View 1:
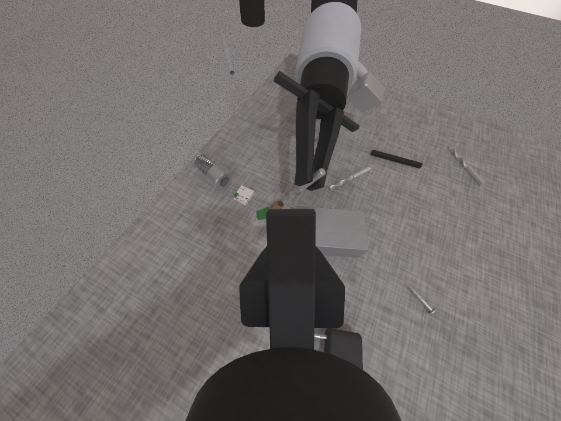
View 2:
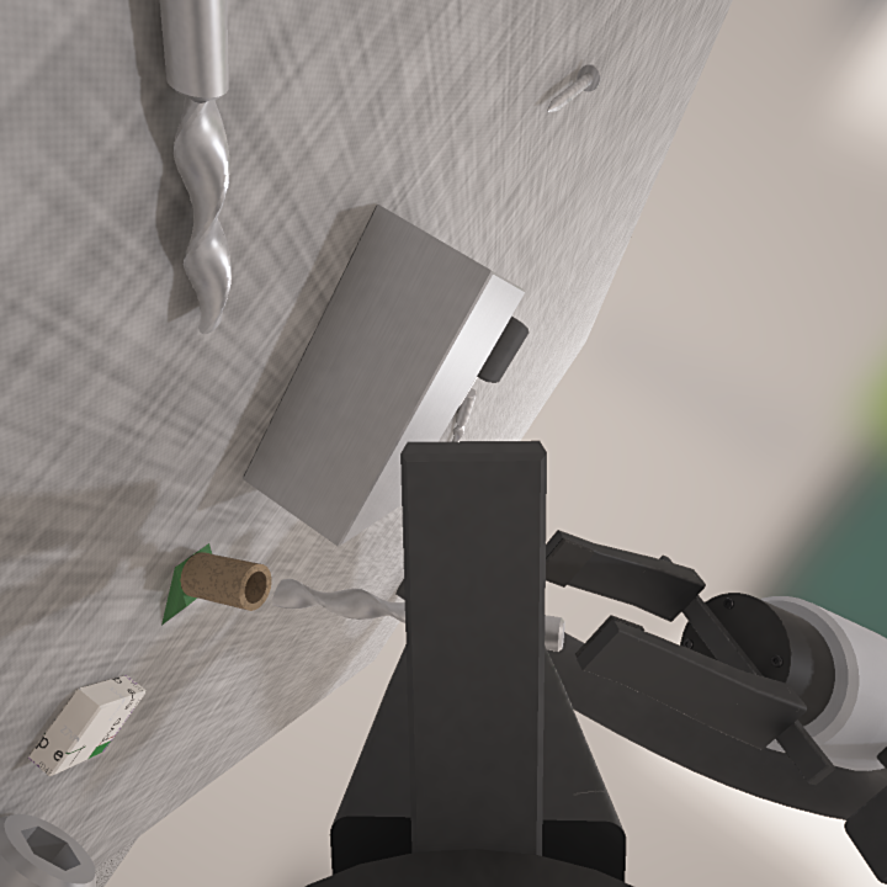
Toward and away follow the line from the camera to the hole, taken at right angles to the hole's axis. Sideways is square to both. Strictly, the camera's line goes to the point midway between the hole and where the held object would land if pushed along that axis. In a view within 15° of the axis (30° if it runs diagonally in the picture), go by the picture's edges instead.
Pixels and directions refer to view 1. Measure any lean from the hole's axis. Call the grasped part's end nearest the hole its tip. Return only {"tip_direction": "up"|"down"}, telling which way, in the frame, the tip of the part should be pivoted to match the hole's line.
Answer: {"tip_direction": "down"}

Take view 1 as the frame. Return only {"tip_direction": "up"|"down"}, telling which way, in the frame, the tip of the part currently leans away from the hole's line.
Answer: {"tip_direction": "up"}

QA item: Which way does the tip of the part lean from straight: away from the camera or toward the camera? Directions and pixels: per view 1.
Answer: The tip leans 8° away from the camera.
